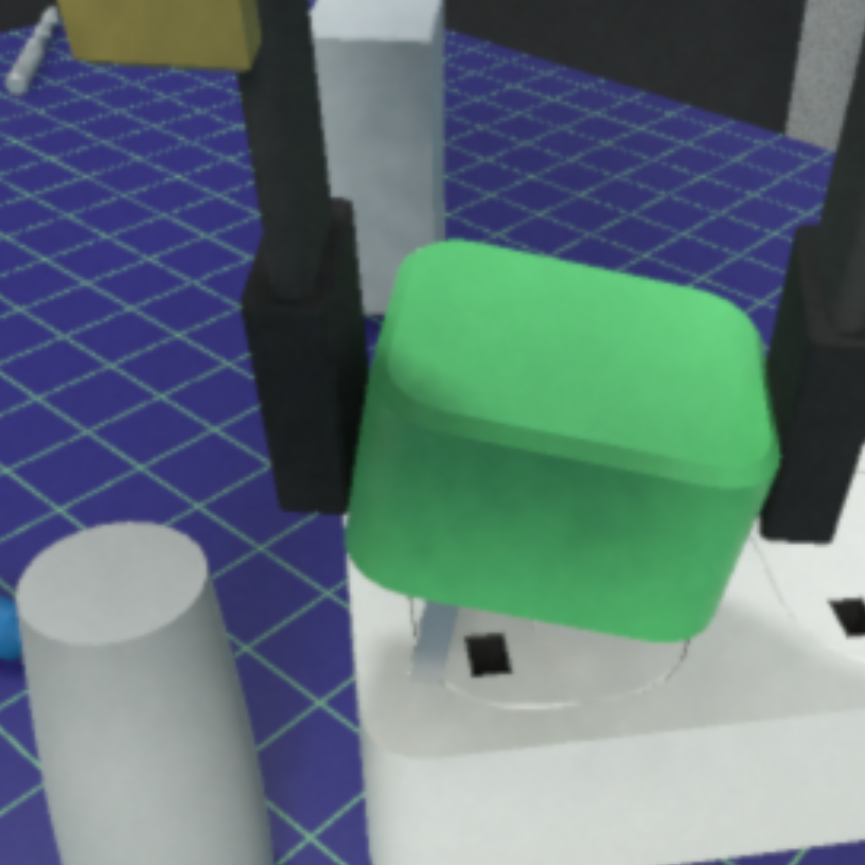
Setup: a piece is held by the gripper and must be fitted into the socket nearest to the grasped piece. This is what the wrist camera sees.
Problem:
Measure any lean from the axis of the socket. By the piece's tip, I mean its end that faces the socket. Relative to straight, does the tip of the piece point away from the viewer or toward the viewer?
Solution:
away

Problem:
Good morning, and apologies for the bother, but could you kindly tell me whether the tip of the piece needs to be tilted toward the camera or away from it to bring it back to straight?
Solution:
Toward

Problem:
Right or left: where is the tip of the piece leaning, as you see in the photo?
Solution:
left

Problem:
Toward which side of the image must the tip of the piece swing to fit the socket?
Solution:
Right

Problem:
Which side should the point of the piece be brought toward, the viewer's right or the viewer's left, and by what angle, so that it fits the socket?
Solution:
The viewer's right, 10°

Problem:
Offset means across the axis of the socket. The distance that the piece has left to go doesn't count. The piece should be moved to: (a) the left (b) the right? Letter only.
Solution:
b

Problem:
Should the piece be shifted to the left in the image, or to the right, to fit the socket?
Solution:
It should be shifted to the right.

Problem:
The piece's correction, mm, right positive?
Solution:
4.8 mm

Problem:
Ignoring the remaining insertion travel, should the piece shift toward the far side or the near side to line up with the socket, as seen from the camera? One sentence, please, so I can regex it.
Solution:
It should shift toward the far side.

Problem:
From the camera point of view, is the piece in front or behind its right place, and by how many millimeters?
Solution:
In front, 9.1 mm

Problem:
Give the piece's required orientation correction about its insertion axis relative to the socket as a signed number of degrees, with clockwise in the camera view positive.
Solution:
-13°
